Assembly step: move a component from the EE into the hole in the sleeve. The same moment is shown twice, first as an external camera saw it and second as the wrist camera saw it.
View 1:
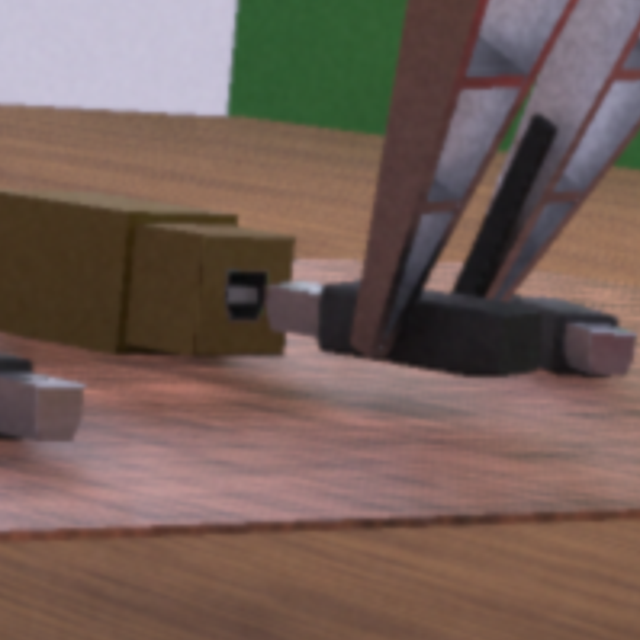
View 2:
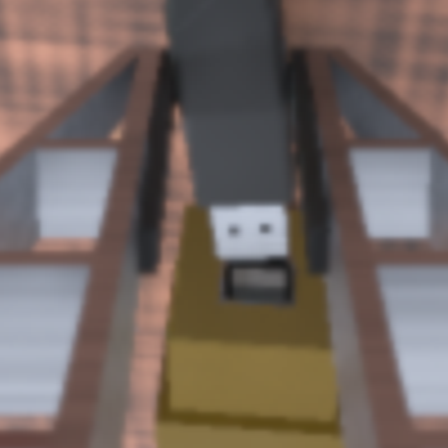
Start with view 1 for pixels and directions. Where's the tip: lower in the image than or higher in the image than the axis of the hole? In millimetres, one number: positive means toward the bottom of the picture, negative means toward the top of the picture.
0.5
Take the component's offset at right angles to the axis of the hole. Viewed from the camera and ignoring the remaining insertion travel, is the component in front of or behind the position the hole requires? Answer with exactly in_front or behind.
behind
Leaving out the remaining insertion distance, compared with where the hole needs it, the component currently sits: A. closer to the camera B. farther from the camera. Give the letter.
B
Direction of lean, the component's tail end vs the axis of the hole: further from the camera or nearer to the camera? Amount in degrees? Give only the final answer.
5° further
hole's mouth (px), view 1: (245, 296)
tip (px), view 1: (283, 305)
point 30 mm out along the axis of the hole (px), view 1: (379, 319)
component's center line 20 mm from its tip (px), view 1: (380, 321)
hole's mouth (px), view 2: (258, 273)
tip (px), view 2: (253, 232)
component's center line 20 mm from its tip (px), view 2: (239, 124)
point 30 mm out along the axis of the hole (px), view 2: (262, 117)
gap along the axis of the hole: 7.8 mm
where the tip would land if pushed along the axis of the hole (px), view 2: (252, 268)
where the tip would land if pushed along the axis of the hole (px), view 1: (249, 299)
